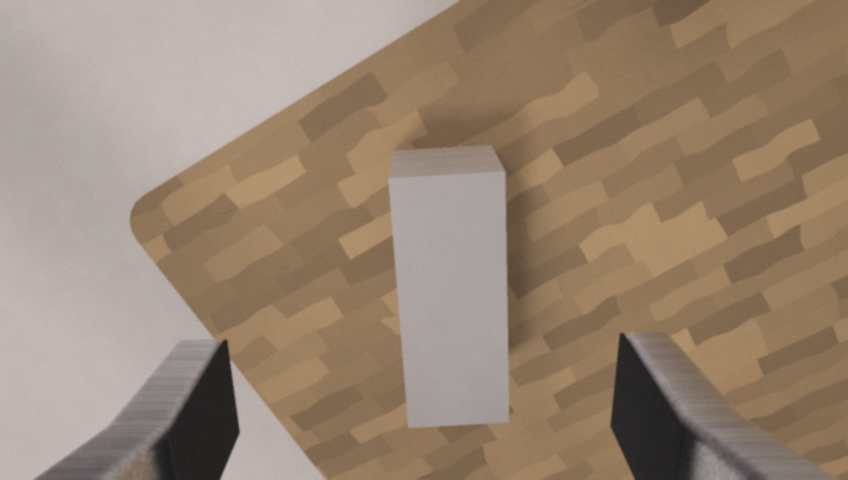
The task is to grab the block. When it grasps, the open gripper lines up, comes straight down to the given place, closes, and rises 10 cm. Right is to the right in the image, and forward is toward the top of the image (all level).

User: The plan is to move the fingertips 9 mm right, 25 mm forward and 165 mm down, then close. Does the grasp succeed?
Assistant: No.

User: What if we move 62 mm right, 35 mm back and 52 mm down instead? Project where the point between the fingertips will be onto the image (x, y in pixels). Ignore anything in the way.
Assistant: [625, 386]

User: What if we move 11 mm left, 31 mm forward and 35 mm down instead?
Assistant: [377, 193]
